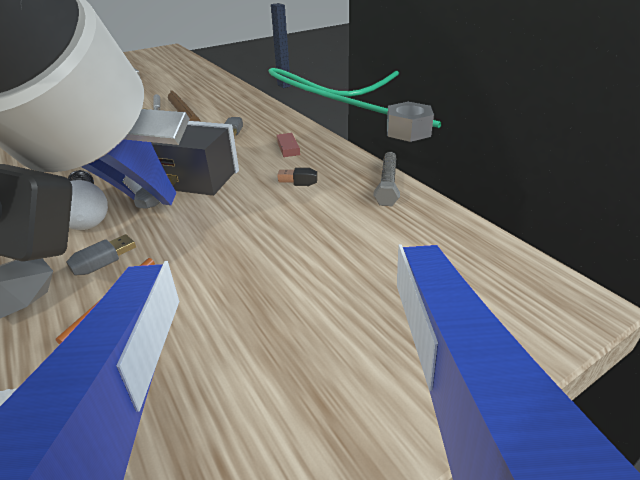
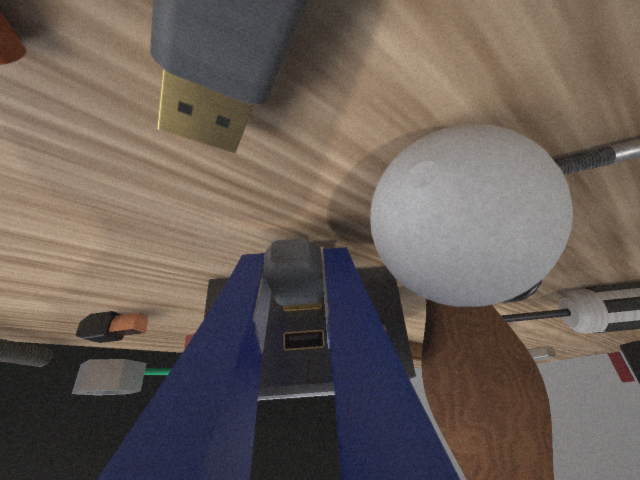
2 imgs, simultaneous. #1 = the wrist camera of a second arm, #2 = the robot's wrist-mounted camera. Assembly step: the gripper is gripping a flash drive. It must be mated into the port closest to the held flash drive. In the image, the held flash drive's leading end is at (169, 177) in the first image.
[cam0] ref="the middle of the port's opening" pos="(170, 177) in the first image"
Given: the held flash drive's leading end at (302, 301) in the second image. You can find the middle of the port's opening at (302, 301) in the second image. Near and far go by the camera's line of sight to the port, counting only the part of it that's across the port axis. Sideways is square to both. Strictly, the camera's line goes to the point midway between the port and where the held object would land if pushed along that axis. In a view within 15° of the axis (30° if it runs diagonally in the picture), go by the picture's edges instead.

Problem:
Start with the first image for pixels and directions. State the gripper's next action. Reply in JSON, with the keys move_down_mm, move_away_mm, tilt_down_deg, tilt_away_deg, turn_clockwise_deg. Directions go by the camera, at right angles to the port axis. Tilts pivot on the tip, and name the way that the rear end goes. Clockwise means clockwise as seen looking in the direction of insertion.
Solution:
{"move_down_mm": 0.1, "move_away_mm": 0.0, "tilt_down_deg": 0, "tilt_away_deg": 0, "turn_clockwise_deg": 0}
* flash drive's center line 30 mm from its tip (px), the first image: (146, 198)
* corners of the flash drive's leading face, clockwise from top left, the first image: (161, 174), (176, 176), (177, 181), (163, 179)
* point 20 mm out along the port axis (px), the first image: (154, 191)
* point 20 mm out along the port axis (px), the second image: (296, 278)
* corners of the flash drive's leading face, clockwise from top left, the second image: (285, 296), (319, 294), (320, 306), (285, 309)
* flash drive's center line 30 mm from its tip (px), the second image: (293, 263)
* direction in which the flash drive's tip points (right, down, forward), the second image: [0.03, 0.50, 0.86]
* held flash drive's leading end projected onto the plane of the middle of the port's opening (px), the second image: (302, 301)
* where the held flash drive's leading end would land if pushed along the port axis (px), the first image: (170, 177)
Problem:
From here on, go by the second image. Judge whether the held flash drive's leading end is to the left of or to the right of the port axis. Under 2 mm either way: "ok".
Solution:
ok
